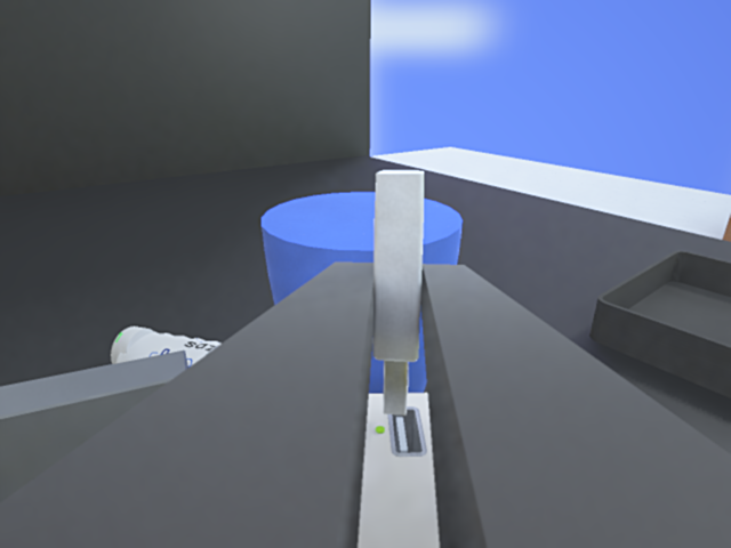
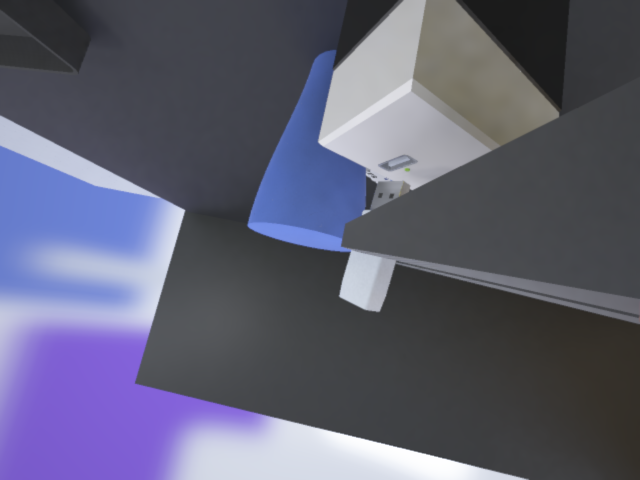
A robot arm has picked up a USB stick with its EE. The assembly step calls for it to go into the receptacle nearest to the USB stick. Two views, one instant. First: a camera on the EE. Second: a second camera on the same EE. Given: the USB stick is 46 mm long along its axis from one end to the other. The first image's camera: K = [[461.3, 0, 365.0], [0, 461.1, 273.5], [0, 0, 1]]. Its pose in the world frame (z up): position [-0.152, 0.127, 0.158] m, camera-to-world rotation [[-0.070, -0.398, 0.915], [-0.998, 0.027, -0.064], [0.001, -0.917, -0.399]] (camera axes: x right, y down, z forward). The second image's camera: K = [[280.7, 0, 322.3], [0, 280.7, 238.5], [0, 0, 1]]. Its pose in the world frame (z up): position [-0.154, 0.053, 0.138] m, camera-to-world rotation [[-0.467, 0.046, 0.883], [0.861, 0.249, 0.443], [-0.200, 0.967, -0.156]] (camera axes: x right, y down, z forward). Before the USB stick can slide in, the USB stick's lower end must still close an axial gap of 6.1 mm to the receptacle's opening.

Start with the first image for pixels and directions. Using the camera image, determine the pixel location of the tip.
x=396, y=399
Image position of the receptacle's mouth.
x=406, y=430
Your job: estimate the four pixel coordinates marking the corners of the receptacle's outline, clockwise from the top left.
x=391, y=409, x=415, y=409, x=422, y=452, x=396, y=453
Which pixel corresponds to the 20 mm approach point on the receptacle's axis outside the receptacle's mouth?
x=410, y=347
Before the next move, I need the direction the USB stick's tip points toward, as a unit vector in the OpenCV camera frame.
[0.00, 0.97, 0.25]
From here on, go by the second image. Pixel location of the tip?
x=394, y=182
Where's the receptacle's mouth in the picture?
x=396, y=163
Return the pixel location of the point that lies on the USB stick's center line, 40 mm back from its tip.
x=363, y=288
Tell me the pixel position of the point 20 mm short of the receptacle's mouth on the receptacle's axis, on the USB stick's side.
x=387, y=216
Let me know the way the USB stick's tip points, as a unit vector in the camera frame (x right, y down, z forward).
[0.28, -0.96, 0.02]
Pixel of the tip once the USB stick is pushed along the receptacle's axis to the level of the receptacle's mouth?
x=396, y=167
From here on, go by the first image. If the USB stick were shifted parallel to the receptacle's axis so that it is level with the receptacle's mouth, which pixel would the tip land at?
x=395, y=423
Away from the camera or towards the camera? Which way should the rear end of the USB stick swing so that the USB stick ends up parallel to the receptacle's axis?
Towards
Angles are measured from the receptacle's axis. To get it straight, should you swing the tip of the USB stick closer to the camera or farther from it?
farther
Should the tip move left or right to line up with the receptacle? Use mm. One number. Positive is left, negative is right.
-2
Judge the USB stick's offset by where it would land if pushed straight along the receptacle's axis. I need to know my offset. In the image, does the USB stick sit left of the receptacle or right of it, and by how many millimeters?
Left of it, 2 mm
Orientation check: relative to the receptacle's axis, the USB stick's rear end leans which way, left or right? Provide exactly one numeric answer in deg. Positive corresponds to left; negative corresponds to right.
+0.7
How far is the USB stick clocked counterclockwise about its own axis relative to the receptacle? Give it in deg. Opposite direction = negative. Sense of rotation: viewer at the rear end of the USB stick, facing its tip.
-8.3
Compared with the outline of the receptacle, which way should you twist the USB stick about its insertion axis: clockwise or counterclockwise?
Twist it counterclockwise.
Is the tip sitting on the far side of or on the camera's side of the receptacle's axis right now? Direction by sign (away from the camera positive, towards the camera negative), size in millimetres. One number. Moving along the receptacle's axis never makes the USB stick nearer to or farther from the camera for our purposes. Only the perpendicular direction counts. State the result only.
+2
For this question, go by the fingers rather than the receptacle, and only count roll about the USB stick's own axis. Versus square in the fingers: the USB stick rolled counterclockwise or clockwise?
Clockwise
